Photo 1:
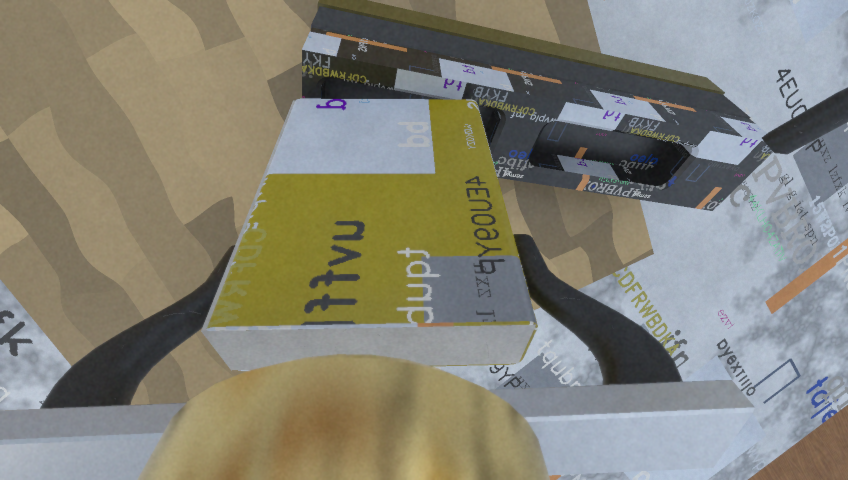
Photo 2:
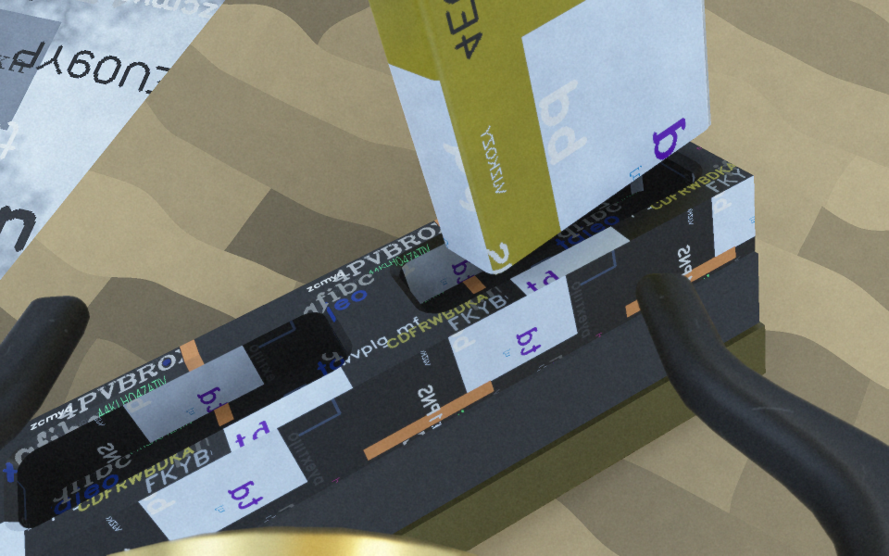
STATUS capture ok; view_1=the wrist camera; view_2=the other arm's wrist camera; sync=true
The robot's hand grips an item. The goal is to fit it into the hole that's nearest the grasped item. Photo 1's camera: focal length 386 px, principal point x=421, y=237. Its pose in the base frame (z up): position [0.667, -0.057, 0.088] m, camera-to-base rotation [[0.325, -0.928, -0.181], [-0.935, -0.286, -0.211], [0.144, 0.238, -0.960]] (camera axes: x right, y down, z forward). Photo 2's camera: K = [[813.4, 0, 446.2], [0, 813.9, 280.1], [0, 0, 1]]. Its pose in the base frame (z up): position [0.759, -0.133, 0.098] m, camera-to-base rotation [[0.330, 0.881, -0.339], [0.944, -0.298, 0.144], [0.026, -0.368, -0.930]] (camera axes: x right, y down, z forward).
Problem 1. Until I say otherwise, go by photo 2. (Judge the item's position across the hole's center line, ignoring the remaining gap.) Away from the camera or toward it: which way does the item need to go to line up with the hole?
toward
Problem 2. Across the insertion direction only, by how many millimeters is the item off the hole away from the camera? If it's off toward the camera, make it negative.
+2.8 mm
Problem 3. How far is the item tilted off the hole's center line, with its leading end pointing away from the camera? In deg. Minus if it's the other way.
0
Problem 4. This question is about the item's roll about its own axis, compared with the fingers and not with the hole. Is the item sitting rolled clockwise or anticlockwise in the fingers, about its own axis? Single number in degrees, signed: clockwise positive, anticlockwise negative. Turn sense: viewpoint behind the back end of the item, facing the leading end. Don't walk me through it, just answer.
+2
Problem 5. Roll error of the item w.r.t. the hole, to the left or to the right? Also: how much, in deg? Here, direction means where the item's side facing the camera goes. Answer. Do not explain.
right, 11°
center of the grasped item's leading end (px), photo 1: x=387, y=122
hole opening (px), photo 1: x=410, y=123
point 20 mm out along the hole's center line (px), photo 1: x=411, y=148
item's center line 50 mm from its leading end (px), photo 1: x=383, y=200
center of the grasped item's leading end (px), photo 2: x=580, y=183
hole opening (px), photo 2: x=545, y=218
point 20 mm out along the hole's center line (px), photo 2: x=531, y=152
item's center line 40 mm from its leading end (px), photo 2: x=554, y=36
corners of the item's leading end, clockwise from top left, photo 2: x=440, y=245, x=651, y=106, x=714, y=125, x=495, y=278
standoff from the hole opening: 6.3 mm
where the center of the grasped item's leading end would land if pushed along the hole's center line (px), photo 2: x=584, y=204
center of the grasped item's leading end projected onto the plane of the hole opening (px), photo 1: x=388, y=115
